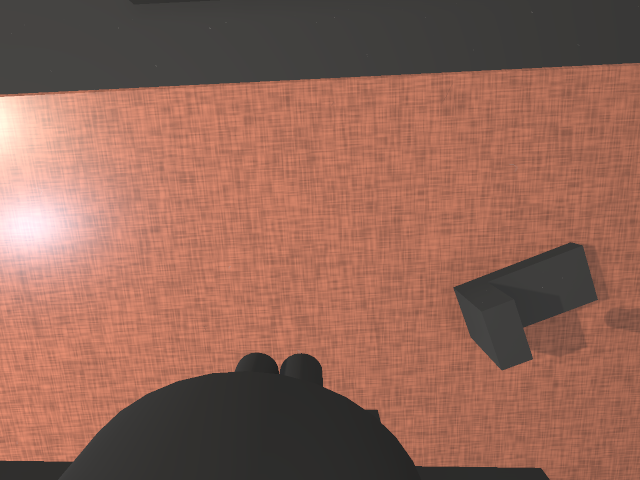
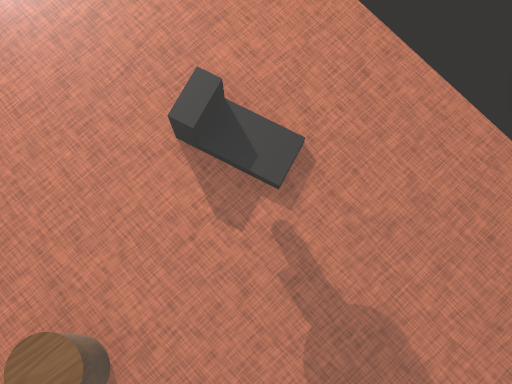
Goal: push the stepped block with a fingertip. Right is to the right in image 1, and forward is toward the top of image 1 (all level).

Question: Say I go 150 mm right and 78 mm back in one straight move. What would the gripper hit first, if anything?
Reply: Nothing
